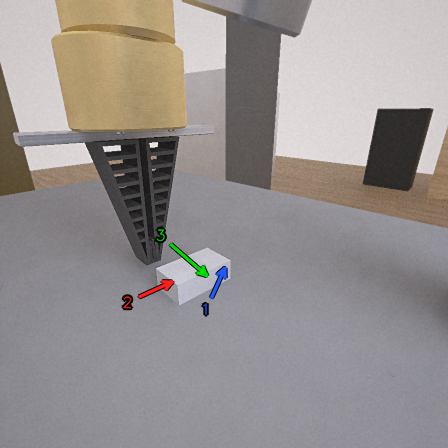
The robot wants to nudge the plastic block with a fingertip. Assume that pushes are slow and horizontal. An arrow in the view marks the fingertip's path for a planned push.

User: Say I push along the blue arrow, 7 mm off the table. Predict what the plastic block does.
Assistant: It slides, and turns counterclockwise by about 20° (seen from above).

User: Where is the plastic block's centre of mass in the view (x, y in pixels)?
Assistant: (194, 273)
